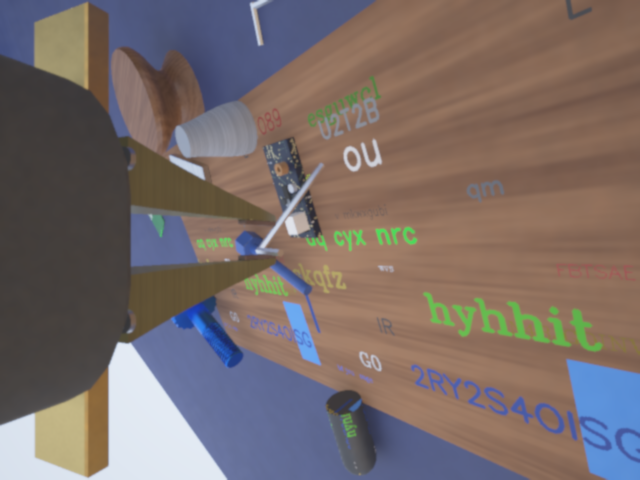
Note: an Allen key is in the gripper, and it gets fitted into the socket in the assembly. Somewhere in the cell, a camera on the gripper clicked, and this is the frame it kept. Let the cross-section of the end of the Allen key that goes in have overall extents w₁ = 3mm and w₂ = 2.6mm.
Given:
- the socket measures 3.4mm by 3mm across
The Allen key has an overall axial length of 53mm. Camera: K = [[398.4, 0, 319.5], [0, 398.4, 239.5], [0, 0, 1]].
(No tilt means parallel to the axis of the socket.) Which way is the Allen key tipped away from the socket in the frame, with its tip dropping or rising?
rising
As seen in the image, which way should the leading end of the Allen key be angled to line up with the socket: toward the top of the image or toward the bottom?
bottom
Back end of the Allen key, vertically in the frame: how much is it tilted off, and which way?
30.6°, down
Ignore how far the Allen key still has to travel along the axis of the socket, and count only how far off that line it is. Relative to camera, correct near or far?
Far
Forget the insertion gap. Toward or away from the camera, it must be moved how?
Away from the camera
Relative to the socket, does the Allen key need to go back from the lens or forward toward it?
Back from the lens, 42.0 mm.
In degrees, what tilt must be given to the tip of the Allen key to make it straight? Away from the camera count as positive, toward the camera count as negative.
+4.1°
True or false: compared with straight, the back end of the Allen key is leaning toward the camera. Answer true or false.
false
